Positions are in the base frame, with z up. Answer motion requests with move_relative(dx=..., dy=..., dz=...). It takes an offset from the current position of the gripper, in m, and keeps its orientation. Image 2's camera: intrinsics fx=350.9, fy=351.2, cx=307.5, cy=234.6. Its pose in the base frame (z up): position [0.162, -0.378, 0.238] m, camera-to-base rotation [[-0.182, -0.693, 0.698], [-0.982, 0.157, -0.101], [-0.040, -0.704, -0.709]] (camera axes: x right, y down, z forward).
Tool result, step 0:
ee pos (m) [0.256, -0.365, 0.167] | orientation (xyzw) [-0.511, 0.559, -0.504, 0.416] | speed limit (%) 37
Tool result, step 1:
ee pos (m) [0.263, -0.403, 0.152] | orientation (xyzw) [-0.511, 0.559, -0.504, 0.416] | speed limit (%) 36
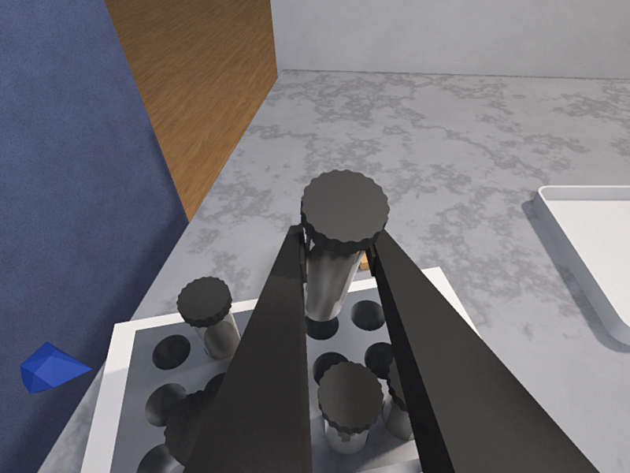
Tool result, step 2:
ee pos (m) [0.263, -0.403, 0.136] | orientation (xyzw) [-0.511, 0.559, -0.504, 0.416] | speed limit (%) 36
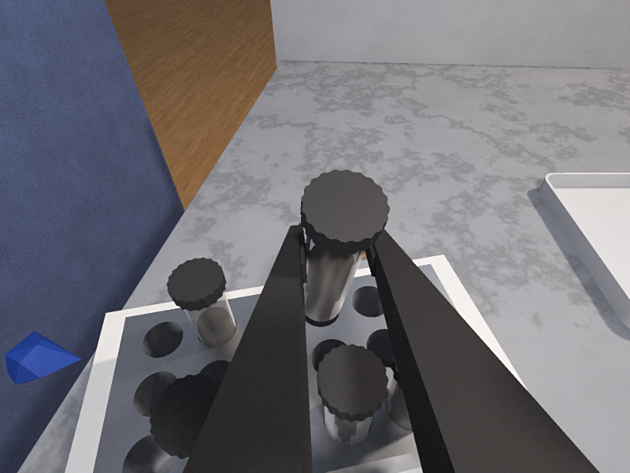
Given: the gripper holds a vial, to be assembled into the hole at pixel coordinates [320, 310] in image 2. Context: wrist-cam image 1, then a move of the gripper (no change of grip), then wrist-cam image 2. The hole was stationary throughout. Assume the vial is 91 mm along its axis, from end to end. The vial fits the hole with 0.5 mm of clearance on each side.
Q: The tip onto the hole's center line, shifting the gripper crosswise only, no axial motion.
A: move_relative(dx=0.014, dy=-0.002, dz=0.000)
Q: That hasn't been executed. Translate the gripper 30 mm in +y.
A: move_relative(dx=0.000, dy=0.030, dz=0.000)
